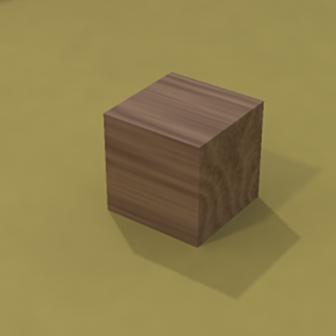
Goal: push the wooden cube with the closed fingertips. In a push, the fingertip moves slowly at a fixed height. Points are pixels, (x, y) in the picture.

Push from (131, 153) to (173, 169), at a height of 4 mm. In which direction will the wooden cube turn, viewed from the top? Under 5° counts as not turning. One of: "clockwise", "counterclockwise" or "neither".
clockwise
